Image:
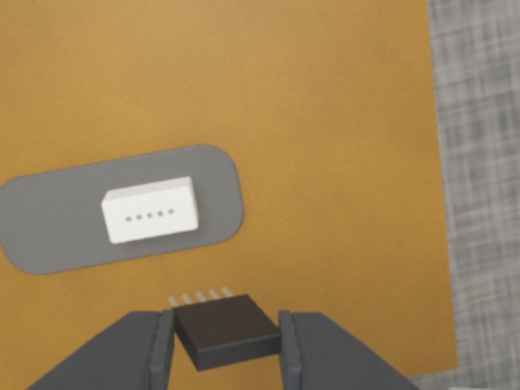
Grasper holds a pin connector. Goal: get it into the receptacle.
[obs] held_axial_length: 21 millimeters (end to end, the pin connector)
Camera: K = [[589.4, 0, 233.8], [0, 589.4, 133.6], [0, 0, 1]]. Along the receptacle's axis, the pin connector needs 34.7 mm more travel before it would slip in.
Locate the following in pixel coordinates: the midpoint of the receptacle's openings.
(150, 215)
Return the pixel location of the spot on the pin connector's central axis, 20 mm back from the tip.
(239, 349)
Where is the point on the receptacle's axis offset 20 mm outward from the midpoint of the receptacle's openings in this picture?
(140, 254)
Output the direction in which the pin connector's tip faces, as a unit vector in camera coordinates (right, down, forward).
[-0.37, -0.17, 0.91]
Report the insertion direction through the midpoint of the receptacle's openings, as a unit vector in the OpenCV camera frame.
[-0.04, -0.26, 0.97]
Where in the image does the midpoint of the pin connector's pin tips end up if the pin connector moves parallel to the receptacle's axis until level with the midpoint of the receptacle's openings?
(200, 218)
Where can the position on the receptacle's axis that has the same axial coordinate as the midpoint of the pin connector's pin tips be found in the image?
(131, 291)
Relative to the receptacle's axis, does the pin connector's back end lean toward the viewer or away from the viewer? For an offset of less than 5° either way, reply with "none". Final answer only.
toward
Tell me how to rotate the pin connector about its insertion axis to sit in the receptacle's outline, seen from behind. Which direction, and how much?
Counterclockwise, 11 degrees
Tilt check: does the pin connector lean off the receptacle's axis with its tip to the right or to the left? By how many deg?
left, 18°
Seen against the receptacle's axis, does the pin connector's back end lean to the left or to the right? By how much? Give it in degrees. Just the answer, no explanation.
right, 18°
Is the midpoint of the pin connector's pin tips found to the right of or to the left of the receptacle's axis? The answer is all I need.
right
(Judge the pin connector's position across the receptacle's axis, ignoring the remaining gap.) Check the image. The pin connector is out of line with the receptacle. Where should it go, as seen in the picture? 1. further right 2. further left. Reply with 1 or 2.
2
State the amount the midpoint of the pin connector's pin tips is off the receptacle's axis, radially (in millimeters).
12.1 mm
